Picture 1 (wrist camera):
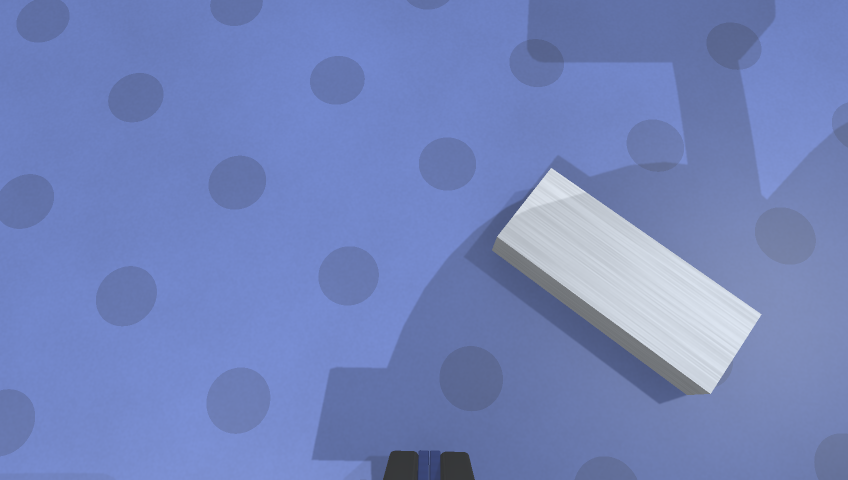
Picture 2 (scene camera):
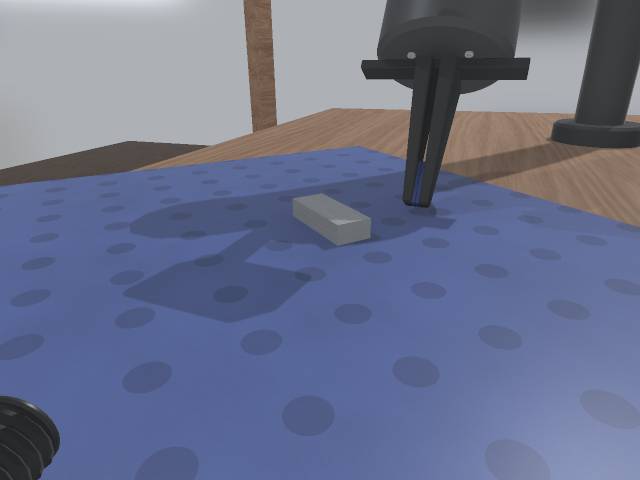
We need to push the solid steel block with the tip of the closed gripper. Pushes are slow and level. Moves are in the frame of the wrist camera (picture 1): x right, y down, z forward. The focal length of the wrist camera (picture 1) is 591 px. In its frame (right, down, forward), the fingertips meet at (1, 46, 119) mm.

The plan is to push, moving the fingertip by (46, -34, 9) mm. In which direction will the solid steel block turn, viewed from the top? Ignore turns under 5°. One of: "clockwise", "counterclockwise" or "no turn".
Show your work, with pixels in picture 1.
The push goes from (429, 468) to (640, 296).
In picture 1, it goes mostly right.
The center of mass is at (618, 280).
The push's line passes below the center of mass.
Pushing right, below the center of mass, turns it counterclockwise.
Answer: counterclockwise

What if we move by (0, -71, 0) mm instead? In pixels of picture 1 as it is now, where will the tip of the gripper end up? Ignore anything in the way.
(429, 117)

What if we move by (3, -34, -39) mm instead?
(452, 331)

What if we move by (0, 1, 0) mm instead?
(429, 474)
